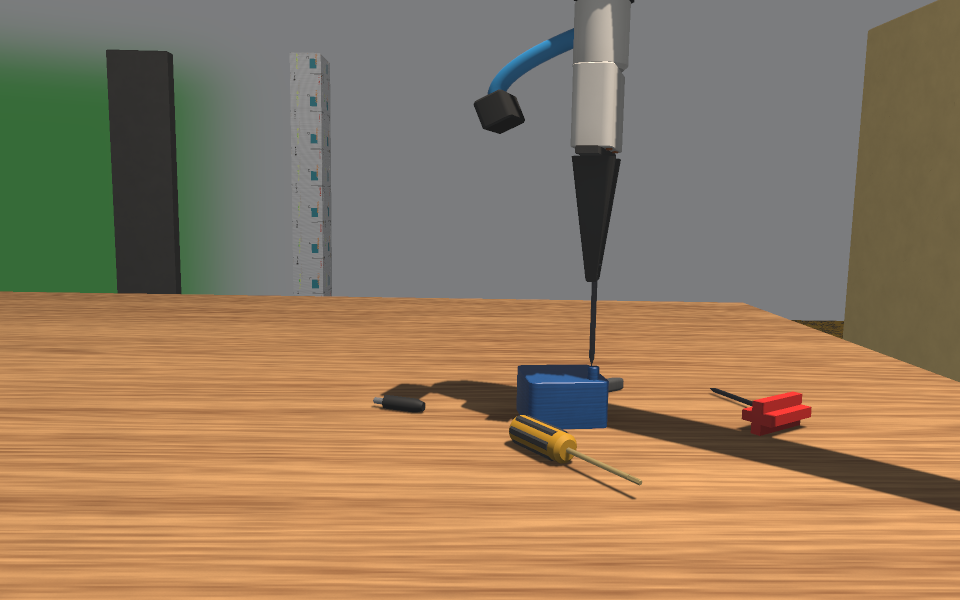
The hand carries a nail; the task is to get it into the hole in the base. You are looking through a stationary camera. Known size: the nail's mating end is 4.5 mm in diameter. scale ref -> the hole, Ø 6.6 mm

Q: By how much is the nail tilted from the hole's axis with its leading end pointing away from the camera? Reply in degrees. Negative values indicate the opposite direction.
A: 0

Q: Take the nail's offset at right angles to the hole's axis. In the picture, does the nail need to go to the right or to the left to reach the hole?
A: It needs to go to the right.

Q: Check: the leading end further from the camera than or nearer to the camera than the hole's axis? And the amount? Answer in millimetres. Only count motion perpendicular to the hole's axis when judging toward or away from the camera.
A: Unclear from this view: probably between 17 mm nearer and 1 mm nearer. I'd look again from closer, or from another side.

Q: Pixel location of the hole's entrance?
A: [593, 366]

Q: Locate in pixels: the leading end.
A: [591, 365]

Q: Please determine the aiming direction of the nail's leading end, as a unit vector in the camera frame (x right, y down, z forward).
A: [-0.02, 0.99, 0.13]

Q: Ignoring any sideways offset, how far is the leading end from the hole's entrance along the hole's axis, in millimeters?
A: 2 mm

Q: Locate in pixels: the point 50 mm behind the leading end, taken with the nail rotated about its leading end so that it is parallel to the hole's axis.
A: [593, 303]

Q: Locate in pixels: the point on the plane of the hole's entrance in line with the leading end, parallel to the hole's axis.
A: [591, 367]
